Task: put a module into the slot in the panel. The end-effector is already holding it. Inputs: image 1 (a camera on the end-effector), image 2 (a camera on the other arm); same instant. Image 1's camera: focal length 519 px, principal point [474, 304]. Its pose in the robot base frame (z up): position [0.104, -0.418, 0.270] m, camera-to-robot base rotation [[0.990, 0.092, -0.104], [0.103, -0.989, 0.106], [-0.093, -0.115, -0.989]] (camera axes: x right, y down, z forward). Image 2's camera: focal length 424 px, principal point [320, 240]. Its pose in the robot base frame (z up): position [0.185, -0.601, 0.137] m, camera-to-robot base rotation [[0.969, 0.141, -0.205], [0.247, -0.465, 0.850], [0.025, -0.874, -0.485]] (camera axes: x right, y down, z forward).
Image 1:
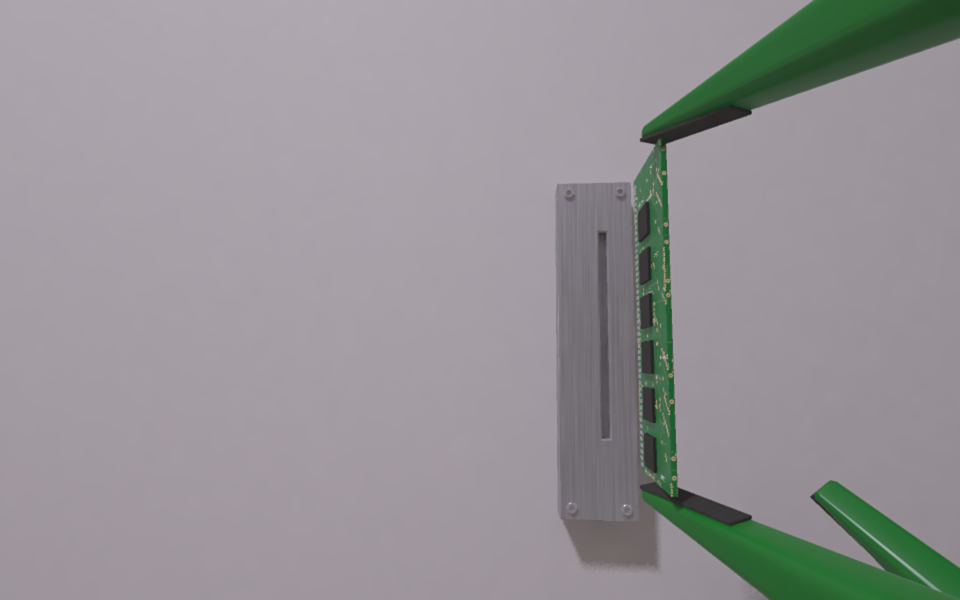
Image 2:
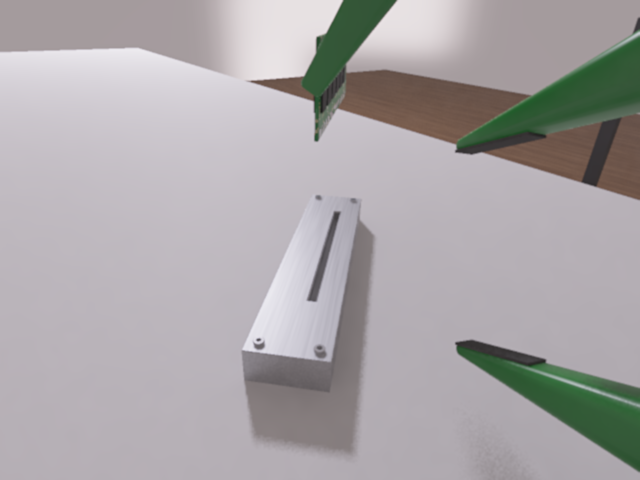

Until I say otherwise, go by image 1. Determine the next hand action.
It's lined up and straight, so slide it straight in.
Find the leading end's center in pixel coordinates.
[639, 321]
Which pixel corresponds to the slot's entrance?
[604, 333]
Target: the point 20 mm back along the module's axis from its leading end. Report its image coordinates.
[654, 315]
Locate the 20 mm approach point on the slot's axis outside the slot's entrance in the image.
[611, 330]
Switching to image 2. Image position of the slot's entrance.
[327, 248]
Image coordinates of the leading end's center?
[332, 114]
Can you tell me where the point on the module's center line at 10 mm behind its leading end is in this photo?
[333, 92]
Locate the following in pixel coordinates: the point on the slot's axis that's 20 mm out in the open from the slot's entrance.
[328, 216]
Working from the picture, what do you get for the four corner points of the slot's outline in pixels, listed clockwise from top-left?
[334, 211], [340, 212], [316, 300], [308, 299]
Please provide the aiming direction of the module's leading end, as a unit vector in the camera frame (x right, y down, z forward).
[-0.02, 0.87, 0.48]
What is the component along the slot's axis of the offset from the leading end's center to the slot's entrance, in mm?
74
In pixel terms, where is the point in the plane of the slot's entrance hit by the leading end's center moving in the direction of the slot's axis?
[327, 248]
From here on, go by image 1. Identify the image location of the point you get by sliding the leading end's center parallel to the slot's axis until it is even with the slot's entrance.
[605, 334]
